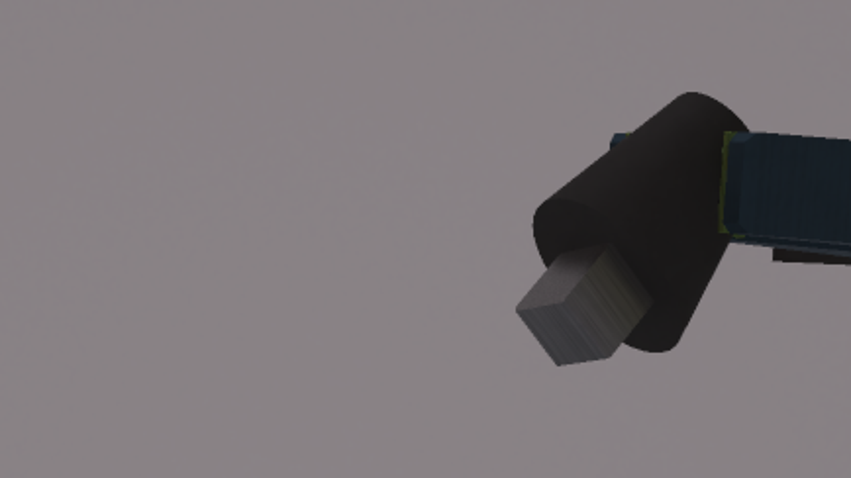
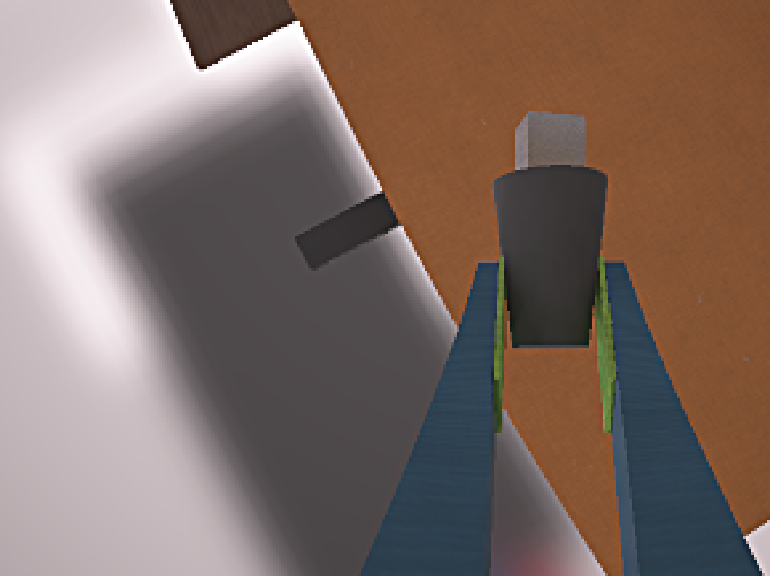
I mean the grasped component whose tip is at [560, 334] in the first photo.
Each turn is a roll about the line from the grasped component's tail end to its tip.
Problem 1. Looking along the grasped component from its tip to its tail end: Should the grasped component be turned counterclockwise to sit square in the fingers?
no
